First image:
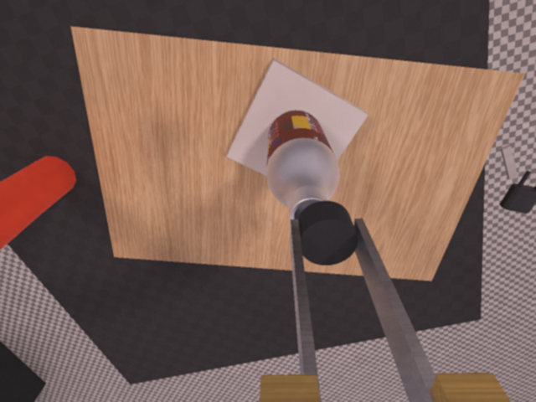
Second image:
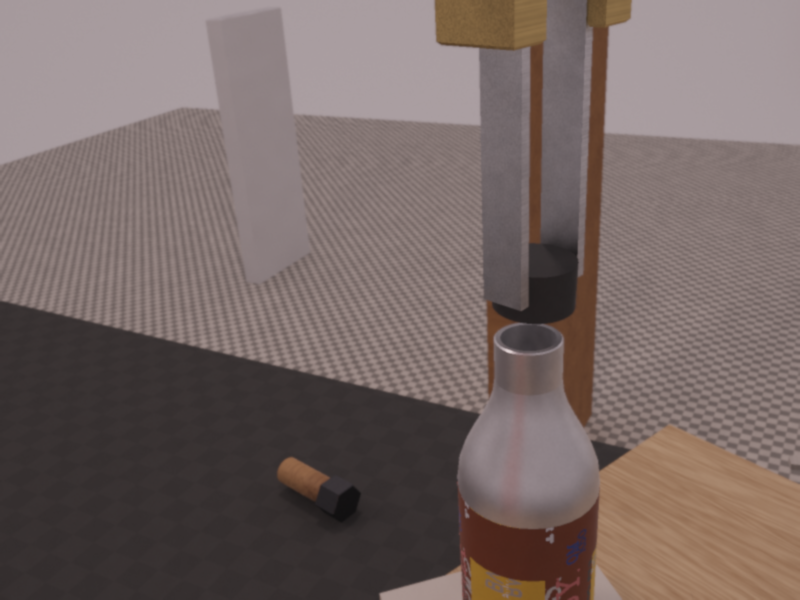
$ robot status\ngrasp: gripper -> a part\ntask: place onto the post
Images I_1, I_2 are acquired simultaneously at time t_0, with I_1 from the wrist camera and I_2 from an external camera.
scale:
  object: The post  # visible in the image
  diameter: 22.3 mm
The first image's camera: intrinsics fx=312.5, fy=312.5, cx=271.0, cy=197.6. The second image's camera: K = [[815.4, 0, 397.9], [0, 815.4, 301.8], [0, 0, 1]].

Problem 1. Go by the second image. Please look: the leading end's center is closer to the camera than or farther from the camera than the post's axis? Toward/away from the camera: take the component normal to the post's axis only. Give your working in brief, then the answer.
The second image: leading end at [533, 305], post at [528, 337]
The first image: leading end at [323, 223], post at [311, 216]
Let g be the gap along the axis, d the offset away from the second image's camera, and s the offset to the right in the second image
s ≈ 1.5 mm
In the second image it looks 10.5 mm out along the axis: 0.88 g + 0.47 d = 10.5
In the first image it looks 5.5 mm across the axis (right is positive): 0.91 d + 0.41 s = 5.5
Solving: g = 9.1 mm, d = 5.4 mm
Answer: farther

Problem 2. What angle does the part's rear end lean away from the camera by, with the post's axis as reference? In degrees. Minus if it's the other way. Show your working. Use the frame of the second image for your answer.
Leading end at [533, 305]
10 mm back along its center line: [534, 277]
If it were straight, that would be at [533, 277]
The difference has a component of 0.2 px closer to the camera
At about 1.27 px/mm, that's 0.2 / 1.27 = 0.2 mm
Its rear end leans asin(0.2 / 10) = 1° that way, so its leading end points farther from the camera
Answer: -1
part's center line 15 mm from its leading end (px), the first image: [328, 242]
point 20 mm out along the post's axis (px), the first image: [315, 239]
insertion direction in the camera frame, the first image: [0.01, -0.48, 0.88]
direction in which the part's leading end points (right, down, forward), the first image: [0.00, -0.51, 0.86]
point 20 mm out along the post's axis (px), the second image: [528, 281]
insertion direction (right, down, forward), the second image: [0.06, 0.90, 0.43]
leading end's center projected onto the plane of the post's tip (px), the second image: [533, 329]
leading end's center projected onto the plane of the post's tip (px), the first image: [321, 213]

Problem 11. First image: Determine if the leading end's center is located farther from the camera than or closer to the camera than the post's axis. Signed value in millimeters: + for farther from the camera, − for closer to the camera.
-0.7

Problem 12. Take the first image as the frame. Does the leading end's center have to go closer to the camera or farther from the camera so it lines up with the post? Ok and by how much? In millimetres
farther, 0.7 mm
